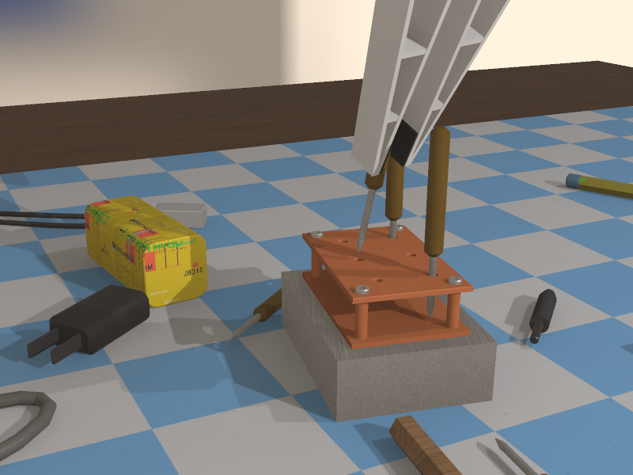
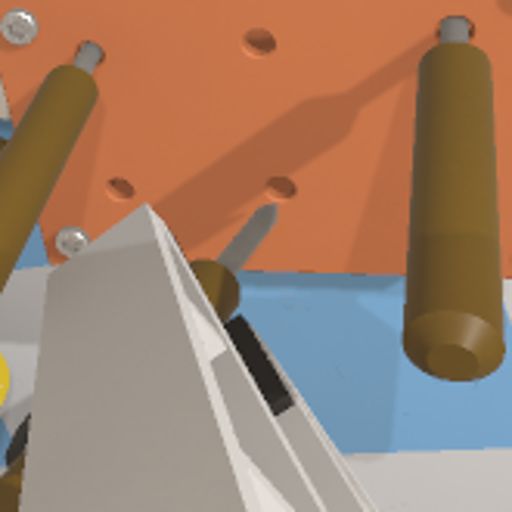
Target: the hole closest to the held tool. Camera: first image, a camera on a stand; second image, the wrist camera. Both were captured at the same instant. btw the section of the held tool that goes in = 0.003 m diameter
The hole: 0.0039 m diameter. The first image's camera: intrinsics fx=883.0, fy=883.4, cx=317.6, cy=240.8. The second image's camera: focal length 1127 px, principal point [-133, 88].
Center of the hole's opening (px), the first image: [359, 259]
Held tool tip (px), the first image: [358, 252]
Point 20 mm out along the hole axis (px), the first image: [360, 214]
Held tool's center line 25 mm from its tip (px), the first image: [371, 194]
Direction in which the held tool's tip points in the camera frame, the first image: [-0.21, 0.96, 0.16]
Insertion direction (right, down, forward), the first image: [-0.01, 0.94, 0.34]
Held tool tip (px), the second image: [275, 204]
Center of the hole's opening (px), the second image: [280, 189]
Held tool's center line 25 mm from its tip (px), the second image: [219, 275]
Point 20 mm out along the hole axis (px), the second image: [261, 276]
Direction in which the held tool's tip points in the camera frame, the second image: [0.56, -0.27, 0.78]
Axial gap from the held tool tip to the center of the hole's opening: 0.0031 m
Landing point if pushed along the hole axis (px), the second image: [278, 192]
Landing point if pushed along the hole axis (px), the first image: [358, 259]
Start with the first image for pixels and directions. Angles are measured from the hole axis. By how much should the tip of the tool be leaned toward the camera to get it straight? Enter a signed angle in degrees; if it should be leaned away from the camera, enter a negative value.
-11°
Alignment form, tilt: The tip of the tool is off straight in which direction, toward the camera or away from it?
The tip is off straight by 11° toward the camera.
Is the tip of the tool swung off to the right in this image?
No.
